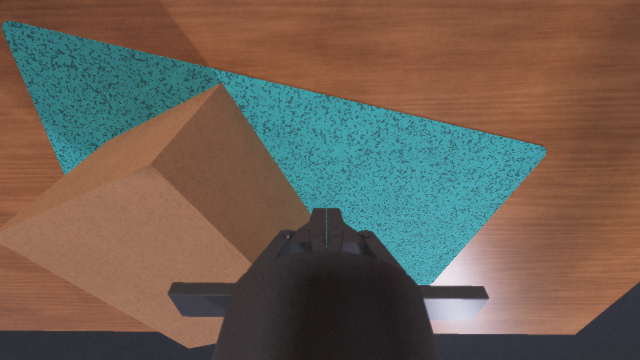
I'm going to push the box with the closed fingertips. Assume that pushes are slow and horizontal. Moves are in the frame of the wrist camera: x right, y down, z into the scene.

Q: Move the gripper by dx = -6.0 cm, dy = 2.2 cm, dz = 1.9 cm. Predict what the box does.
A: It slides along with almost no turn.

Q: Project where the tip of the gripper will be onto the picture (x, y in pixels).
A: [234, 245]

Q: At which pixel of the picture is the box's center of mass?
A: [203, 228]

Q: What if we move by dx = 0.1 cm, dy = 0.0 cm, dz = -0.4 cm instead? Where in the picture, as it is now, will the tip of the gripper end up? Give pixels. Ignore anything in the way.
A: [328, 217]

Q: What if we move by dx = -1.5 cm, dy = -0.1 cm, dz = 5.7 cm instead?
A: [306, 205]

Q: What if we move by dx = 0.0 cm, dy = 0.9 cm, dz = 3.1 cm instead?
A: [325, 222]

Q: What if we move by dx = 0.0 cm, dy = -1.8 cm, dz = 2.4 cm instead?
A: [325, 184]

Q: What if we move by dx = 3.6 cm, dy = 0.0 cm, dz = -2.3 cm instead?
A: [399, 222]

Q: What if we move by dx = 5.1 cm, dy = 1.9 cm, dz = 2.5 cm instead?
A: [401, 239]

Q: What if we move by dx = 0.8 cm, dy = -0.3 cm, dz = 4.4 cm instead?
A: [336, 203]

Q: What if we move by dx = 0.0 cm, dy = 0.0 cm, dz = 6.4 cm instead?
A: [324, 205]
